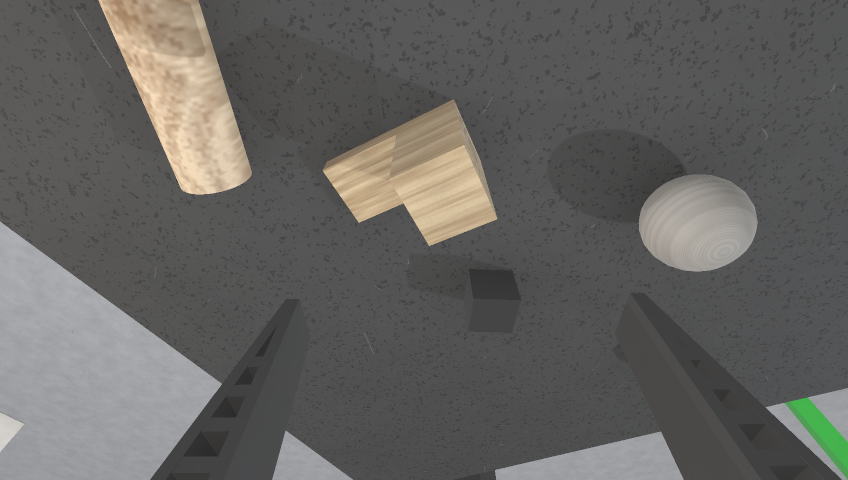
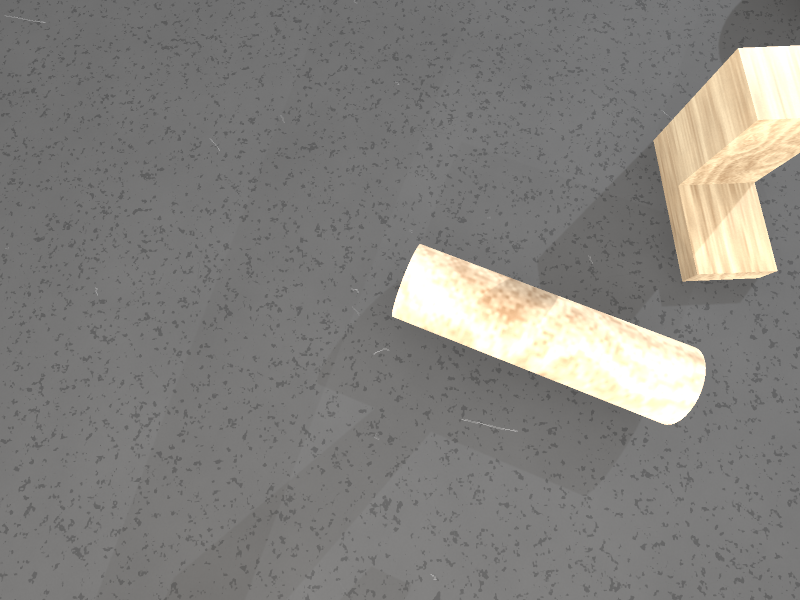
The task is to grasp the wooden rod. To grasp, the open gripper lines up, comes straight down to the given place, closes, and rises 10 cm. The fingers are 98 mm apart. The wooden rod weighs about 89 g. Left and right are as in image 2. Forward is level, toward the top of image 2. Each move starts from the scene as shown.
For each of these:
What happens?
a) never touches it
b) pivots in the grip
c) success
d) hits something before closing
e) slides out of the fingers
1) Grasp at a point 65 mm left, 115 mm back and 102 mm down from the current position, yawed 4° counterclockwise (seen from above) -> e
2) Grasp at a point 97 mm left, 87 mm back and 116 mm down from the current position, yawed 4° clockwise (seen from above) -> c
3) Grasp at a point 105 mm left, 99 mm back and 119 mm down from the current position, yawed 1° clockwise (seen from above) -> c
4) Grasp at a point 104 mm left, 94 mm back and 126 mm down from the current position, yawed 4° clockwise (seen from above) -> c
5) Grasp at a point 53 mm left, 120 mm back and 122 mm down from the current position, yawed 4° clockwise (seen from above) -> c
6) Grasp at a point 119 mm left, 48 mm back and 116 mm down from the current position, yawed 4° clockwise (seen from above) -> d
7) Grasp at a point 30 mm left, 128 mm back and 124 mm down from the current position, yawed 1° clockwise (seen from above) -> a
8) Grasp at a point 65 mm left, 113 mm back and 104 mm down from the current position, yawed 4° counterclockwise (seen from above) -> e
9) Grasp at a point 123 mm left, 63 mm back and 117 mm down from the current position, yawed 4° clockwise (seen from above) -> c
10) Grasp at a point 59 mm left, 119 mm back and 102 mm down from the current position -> e
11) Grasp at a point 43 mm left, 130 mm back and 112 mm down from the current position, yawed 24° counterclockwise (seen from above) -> e
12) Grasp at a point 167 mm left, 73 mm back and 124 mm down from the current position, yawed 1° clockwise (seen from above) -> c
